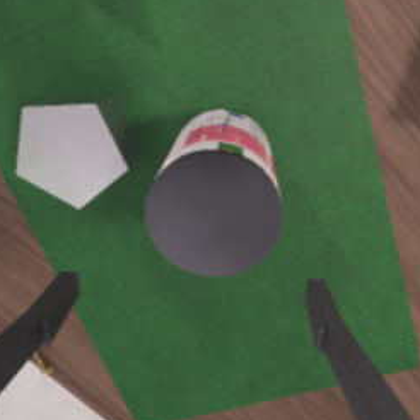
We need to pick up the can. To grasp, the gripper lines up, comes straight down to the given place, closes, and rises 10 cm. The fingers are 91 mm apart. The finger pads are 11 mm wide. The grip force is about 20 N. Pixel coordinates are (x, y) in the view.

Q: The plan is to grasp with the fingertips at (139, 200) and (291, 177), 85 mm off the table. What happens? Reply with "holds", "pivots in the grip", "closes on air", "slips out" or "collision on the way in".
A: holds
